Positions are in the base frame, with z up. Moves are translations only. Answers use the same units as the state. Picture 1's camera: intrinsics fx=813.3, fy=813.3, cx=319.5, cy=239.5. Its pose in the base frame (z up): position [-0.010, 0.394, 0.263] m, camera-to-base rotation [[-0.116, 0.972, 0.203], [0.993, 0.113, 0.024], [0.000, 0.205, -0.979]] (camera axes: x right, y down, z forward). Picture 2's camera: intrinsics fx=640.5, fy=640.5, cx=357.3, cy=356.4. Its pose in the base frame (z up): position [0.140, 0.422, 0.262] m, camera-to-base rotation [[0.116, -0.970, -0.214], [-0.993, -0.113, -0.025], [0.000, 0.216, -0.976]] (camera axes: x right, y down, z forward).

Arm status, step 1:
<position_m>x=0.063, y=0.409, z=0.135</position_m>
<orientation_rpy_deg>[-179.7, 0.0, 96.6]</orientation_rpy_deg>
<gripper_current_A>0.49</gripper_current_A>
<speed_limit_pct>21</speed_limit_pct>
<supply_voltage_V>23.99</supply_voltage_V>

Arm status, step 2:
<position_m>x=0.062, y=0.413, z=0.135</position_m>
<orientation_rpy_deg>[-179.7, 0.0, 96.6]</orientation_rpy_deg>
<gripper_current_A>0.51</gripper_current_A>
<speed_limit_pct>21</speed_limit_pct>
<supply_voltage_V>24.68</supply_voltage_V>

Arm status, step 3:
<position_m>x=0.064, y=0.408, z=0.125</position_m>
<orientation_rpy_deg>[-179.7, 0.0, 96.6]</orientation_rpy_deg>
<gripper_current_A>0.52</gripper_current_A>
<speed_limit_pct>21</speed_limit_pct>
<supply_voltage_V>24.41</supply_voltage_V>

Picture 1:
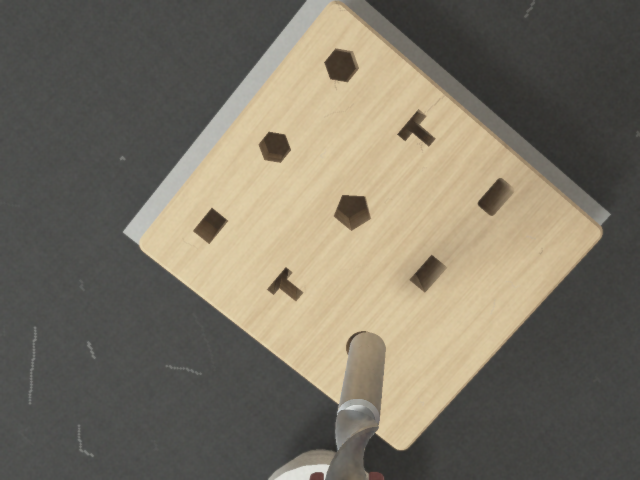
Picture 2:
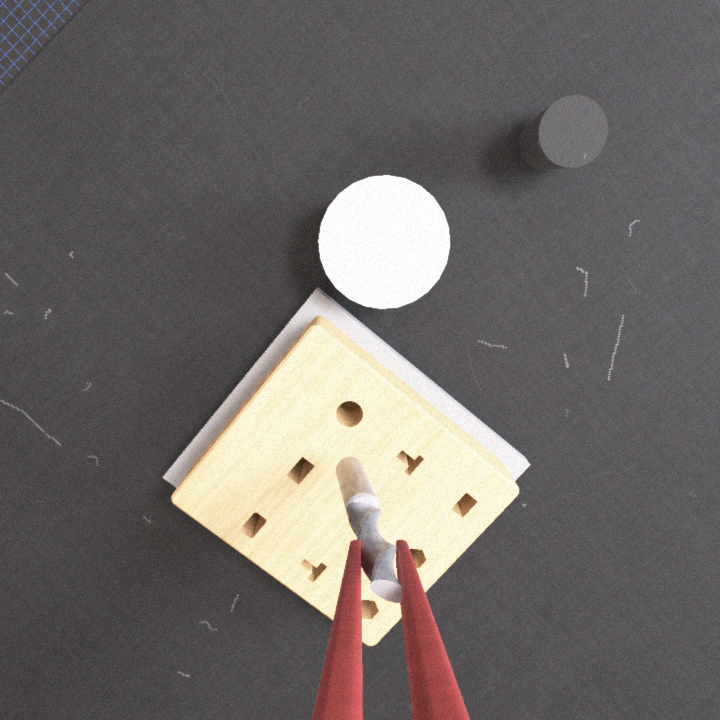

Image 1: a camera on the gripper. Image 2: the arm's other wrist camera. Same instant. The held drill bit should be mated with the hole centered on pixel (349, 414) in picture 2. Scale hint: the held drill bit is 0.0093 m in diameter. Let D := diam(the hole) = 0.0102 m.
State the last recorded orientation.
[-179.7, 0.0, 96.6]
